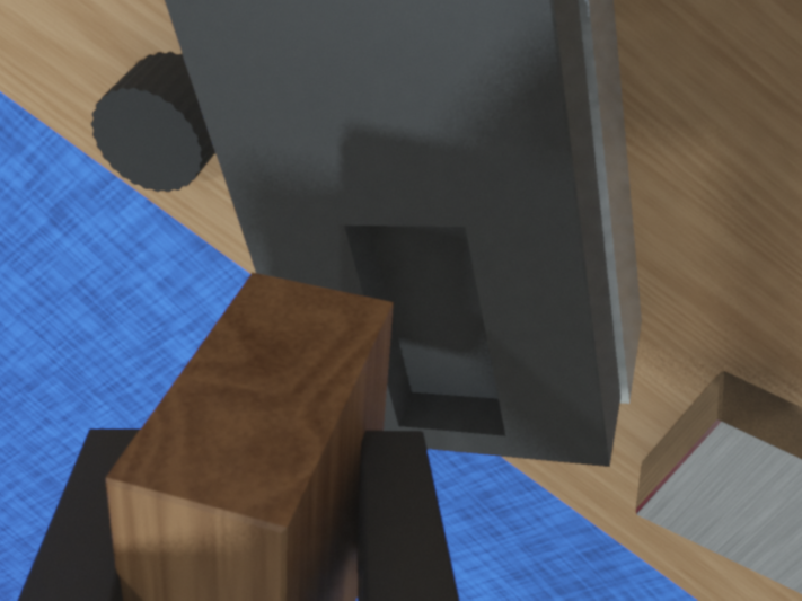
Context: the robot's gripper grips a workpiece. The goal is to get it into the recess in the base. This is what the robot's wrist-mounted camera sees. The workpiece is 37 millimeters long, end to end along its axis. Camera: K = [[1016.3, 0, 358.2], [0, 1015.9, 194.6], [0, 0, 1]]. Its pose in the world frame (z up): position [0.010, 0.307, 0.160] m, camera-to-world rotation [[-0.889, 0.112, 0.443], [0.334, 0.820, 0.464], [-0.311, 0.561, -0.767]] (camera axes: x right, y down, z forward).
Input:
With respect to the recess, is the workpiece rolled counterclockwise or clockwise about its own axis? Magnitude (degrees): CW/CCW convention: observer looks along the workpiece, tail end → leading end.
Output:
clockwise, 13 deg

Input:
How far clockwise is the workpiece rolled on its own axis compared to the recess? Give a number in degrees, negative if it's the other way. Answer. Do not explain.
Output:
13

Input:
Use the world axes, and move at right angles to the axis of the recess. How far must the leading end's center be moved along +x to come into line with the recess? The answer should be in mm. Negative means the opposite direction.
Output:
-1.3

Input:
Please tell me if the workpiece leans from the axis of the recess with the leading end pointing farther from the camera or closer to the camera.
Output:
farther

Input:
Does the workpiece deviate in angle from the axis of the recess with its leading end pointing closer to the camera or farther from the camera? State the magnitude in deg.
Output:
farther, 7 deg

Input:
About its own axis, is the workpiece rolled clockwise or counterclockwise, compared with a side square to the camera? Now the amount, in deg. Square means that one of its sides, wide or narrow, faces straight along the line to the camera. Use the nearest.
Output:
counterclockwise, 18 deg

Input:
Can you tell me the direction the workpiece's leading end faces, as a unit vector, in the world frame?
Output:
[0.06, 0.10, -0.99]

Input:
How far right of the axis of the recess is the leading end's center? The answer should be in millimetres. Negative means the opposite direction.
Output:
-10.3

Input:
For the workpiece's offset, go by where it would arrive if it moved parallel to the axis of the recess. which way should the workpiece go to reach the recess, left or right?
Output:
right

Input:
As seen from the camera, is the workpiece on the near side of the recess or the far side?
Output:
near

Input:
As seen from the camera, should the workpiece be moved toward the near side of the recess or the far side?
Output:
far

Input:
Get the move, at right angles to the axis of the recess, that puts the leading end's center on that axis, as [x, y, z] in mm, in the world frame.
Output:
[-1.3, 15.7, 0.0]
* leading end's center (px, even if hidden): [318, 418]
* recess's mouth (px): [428, 335]
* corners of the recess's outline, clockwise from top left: [344, 225], [465, 226], [505, 436], [398, 426]
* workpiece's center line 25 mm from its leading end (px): [246, 561]
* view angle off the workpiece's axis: 45 deg
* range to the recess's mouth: 17.1 cm
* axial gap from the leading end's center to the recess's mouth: 34.2 mm
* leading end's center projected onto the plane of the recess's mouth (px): [391, 261]
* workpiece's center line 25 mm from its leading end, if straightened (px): [243, 576]
